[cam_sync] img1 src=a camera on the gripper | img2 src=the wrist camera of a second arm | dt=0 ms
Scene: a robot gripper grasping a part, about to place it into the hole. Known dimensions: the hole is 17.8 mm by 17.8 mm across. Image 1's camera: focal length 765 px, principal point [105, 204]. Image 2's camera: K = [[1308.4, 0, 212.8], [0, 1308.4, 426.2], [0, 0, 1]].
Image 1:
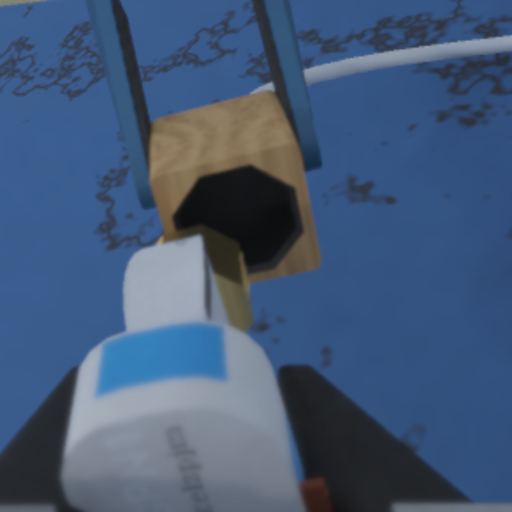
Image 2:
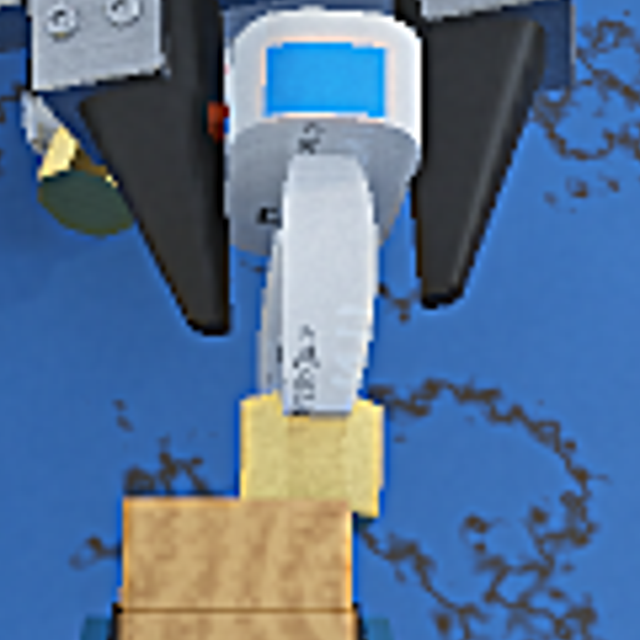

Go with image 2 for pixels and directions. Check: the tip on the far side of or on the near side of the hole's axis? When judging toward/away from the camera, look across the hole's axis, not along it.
Far side
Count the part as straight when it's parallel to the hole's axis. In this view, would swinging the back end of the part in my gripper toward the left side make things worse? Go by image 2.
No
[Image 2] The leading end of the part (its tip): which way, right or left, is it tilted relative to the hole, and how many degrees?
Left, 2°
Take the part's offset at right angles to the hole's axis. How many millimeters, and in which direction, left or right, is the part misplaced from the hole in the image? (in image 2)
8 mm, right
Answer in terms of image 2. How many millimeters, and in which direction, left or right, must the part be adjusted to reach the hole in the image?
8 mm, left
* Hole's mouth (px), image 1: [237, 224]
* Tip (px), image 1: [195, 267]
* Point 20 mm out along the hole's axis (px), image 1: [253, 297]
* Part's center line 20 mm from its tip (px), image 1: [197, 346]
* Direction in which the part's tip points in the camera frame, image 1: [0.09, -0.48, 0.87]
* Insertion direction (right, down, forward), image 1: [0.05, -0.47, 0.88]
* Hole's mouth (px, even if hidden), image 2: [235, 519]
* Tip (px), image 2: [306, 520]
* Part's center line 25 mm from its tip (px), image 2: [311, 313]
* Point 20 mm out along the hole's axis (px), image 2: [234, 346]
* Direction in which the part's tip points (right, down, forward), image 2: [-0.04, 0.96, -0.26]
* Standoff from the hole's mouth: 1 mm
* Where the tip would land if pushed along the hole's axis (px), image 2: [307, 529]
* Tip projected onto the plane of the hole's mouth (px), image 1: [195, 264]
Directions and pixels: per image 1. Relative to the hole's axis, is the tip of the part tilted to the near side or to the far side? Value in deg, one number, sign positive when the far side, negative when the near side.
0
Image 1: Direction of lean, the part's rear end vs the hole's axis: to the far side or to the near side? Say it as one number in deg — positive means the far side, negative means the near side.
0
